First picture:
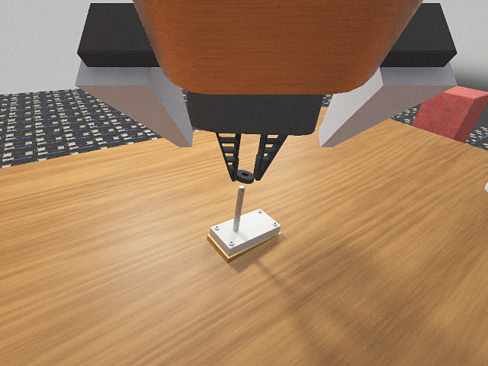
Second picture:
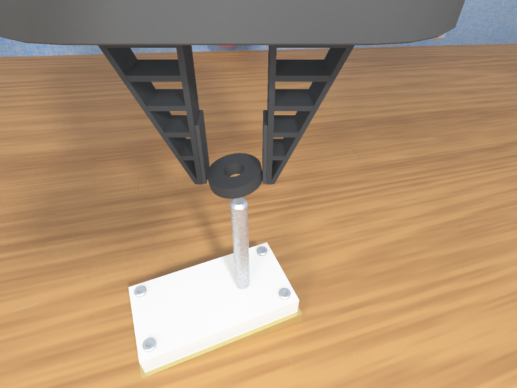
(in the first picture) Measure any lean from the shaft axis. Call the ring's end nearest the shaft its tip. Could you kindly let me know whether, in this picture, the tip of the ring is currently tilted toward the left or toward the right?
The tip is tilted toward the left.

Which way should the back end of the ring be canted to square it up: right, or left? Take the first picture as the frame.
It should be canted left.

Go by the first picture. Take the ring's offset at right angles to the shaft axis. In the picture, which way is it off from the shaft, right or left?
right

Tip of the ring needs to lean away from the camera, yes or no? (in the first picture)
Yes
